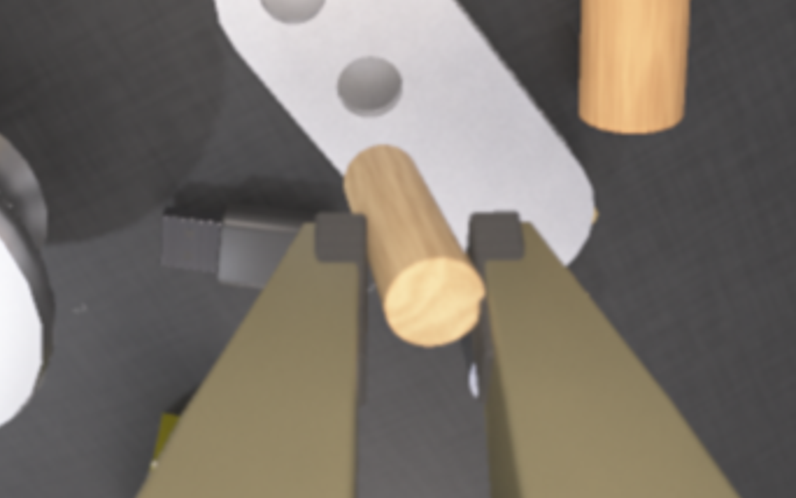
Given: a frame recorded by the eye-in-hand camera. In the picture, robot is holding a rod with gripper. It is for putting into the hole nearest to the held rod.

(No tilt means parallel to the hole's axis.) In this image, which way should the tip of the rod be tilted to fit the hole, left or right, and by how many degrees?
Right, 6 degrees

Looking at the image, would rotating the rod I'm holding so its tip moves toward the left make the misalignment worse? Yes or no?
Yes

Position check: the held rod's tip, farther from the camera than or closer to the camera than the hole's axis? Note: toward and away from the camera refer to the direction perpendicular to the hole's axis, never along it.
Farther

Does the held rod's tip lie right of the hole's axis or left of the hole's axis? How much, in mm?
0 mm

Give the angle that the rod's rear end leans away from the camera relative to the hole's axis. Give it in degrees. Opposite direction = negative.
-5

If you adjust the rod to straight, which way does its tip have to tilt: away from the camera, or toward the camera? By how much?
Toward the camera, 5 degrees
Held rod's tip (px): (381, 179)
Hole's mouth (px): (370, 87)
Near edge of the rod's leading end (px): (375, 145)
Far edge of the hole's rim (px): (374, 117)
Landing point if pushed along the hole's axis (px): (369, 98)
